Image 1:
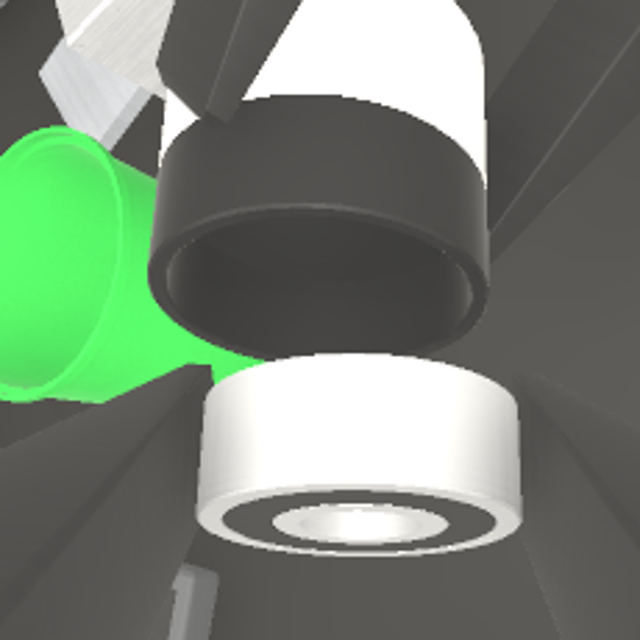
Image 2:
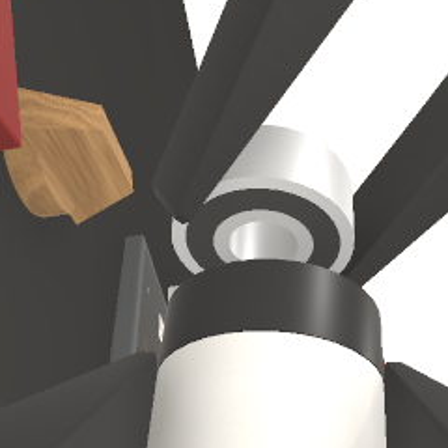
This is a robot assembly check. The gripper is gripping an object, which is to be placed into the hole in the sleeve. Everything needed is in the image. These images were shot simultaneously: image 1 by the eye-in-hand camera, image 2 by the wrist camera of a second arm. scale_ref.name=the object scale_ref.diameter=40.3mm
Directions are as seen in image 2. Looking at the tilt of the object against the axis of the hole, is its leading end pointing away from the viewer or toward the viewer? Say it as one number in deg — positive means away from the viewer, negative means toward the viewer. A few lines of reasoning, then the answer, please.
Leading end at (263,245)
10 mm back along its center line: (265,210)
If it were straight, that would be at (265,210)
The difference has a component of 0.2 px away from the viewer
At about 3.05 px/mm, that's 0.2 / 3.05 = 0.1 mm
Its tail end leans asin(0.1 / 10) = 1° that way, so its leading end points toward the viewer
Answer: -1
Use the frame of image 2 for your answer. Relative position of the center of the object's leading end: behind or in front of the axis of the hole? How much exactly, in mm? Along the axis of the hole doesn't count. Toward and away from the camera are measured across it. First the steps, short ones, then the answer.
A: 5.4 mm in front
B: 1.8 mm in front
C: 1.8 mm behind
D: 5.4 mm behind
Image 2: leading end at (263,245), hole at (274,324)
Image 1: leading end at (363,416), hole at (321,301)
Let g be the gap along the axis, d the offset away from image 2's camera, and s the offset to the right in image 2
s ≈ -3.3 mm
In image 2 it looks 17.4 mm out along the axis: 0.85 g - 0.53 d - 0.01 s = 17.4
In image 1 it looks 14.4 mm out along the axis: 0.89 g + 0.34 d - 0.31 s = 14.4
Solving: g = 17.1 mm, d = -5.4 mm
Answer: A
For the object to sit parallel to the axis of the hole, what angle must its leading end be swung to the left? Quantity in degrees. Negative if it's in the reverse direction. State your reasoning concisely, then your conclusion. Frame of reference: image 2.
Leading end at (263,245)
10 mm back along its center line: (265,210)
If it were straight, that would be at (265,210)
The difference has a component of 0.6 px to the left
At about 4.37 px/mm, that's 0.6 / 4.37 = 0.1 mm
Its tail end leans asin(0.1 / 10) = 1° that way, so its leading end points to the right
Answer: 1
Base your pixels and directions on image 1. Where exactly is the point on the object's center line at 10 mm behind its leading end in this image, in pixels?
(361,490)
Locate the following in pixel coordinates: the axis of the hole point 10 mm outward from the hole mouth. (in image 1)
(318,368)
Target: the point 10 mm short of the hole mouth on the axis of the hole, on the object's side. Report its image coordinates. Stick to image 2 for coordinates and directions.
(276,286)
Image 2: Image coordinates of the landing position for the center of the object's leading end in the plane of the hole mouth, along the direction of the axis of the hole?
(259,310)
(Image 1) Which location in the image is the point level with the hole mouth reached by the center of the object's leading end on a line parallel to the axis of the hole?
(365,298)
